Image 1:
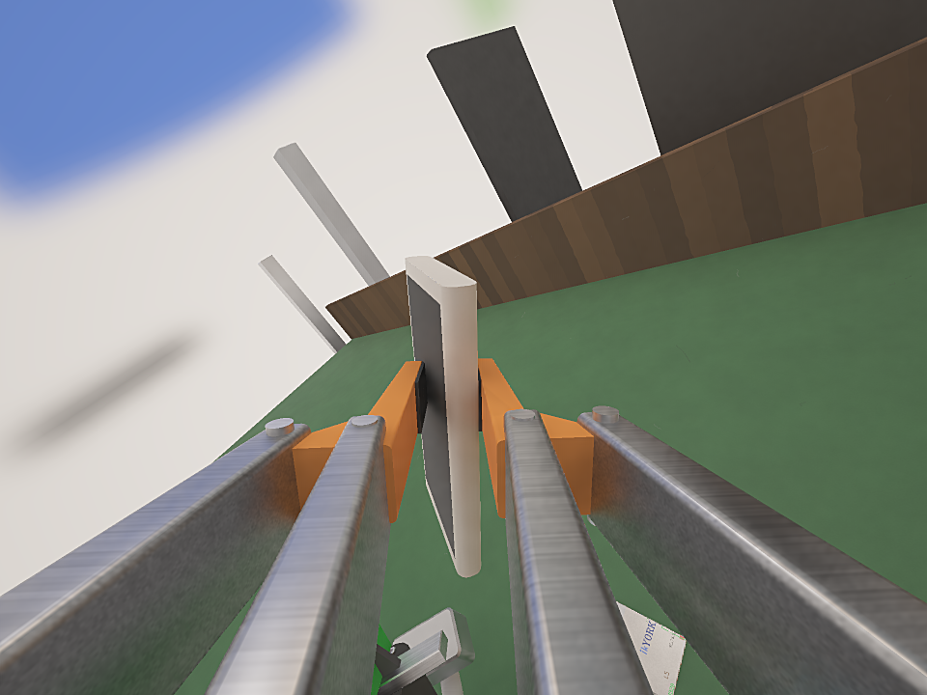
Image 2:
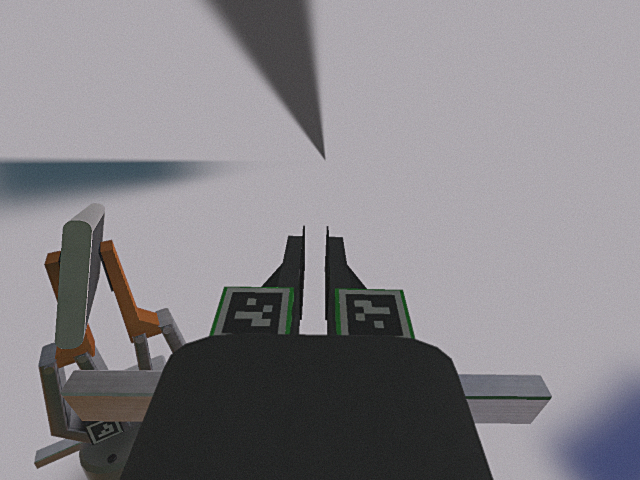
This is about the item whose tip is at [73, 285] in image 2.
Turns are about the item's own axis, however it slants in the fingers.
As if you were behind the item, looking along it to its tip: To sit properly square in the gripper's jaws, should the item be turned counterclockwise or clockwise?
Clockwise
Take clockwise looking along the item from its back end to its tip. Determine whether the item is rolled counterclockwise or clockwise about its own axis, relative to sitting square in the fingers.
Counterclockwise
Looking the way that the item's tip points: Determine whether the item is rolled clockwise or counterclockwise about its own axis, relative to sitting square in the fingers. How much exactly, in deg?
Counterclockwise, 18 degrees
